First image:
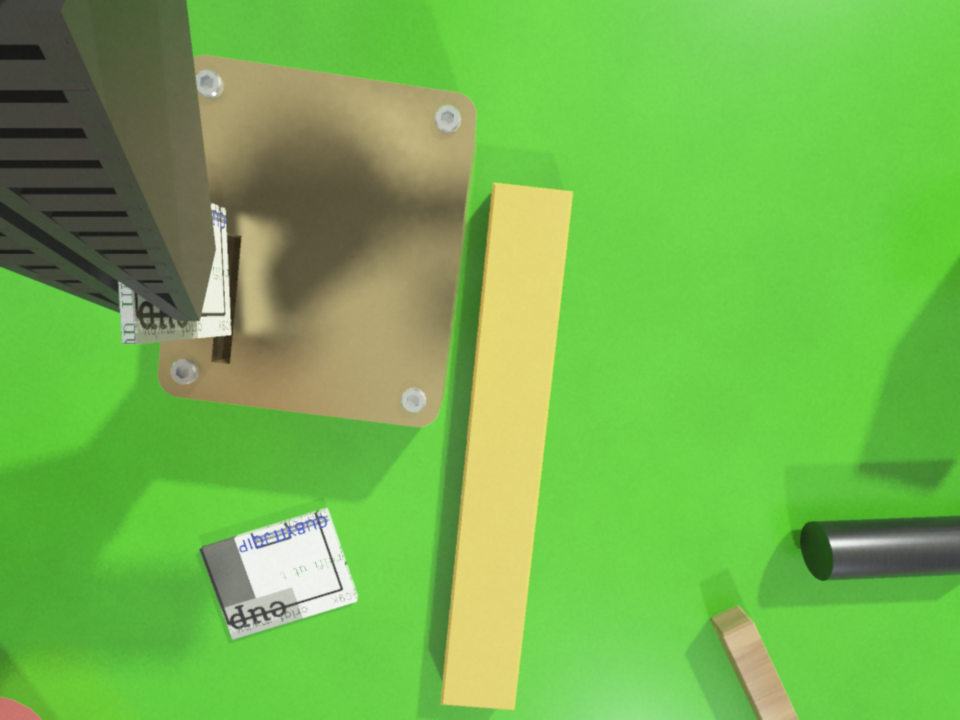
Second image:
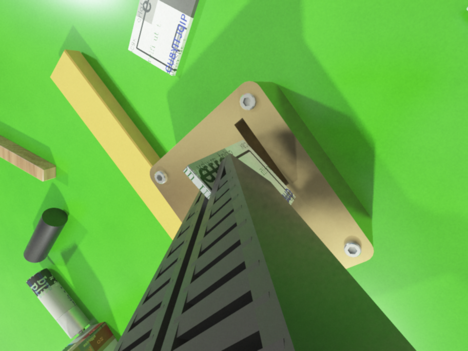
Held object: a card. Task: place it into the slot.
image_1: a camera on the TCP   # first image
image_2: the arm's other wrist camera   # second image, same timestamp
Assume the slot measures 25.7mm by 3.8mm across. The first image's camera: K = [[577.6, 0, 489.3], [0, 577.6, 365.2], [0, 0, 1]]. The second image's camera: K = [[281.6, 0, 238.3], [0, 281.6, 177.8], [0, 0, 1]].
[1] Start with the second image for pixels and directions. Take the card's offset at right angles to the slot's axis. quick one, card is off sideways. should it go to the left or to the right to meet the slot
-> to the left
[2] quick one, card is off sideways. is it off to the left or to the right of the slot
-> to the right
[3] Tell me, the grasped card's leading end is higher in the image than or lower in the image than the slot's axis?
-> lower
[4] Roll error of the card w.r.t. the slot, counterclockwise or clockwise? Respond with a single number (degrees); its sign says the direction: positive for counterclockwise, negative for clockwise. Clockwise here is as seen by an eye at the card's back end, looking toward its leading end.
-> 8
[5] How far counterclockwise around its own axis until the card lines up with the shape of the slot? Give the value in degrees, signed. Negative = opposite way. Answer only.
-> -8
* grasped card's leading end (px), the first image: (223, 272)
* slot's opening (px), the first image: (226, 299)
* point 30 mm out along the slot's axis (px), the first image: (140, 295)
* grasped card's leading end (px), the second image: (267, 169)
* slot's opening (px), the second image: (261, 153)
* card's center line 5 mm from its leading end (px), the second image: (262, 174)
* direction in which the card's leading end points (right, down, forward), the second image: [0.39, -0.29, 0.87]
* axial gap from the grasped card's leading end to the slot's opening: 3 mm
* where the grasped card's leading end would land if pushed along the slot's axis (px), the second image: (270, 167)
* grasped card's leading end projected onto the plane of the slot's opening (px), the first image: (229, 273)
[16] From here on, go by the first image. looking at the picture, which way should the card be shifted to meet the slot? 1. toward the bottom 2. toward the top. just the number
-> 1
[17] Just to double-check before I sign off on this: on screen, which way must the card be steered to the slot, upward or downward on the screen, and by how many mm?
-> Downward, 5 mm
